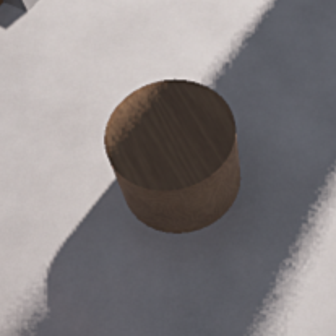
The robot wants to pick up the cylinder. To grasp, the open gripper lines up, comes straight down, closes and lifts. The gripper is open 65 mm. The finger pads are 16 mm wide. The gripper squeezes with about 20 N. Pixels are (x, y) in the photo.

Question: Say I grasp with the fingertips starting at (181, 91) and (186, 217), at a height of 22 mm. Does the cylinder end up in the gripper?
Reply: Yes
